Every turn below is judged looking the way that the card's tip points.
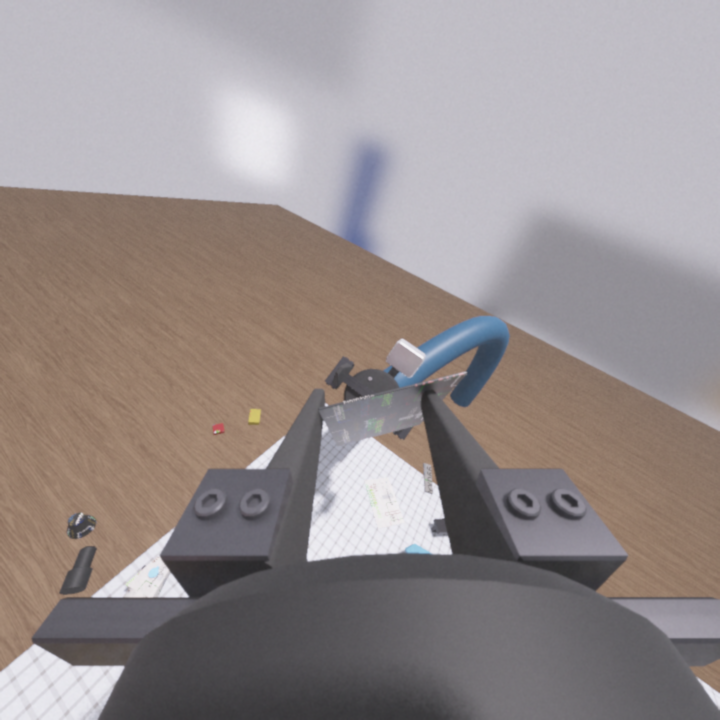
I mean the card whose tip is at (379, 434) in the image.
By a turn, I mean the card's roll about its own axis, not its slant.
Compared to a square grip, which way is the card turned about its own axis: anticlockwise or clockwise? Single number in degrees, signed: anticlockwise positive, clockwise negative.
+14
